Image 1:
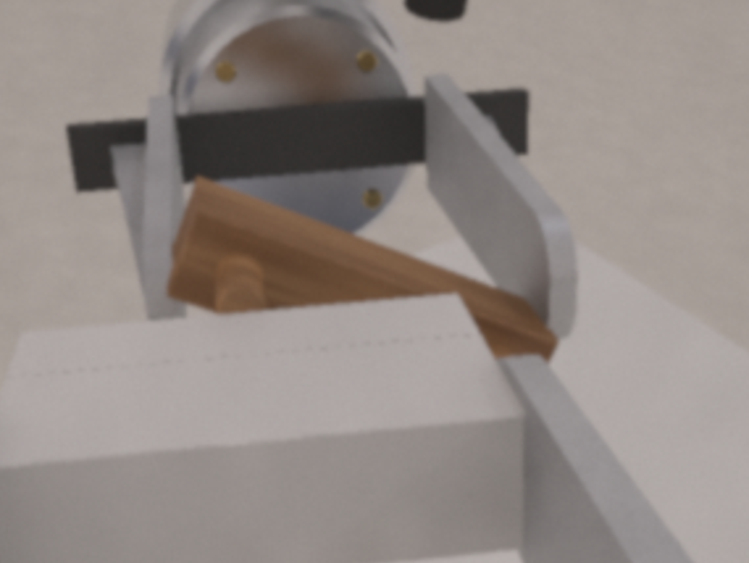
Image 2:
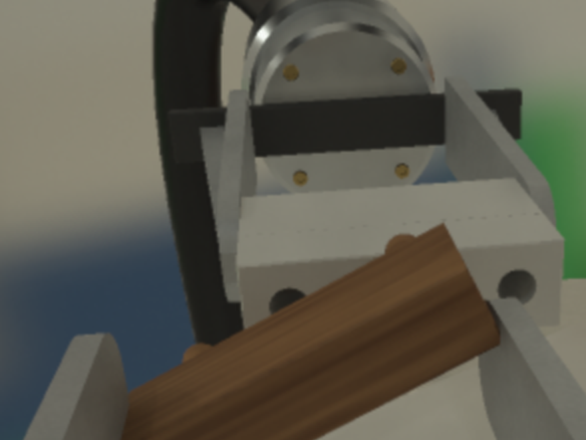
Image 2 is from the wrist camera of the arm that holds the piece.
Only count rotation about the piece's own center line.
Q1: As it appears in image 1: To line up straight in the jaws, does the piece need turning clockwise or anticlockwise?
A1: anticlockwise
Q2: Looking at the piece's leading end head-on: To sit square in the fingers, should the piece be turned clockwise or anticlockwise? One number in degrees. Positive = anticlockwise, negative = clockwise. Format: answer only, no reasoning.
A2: +25
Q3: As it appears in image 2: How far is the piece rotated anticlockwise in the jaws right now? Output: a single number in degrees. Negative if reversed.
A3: +25
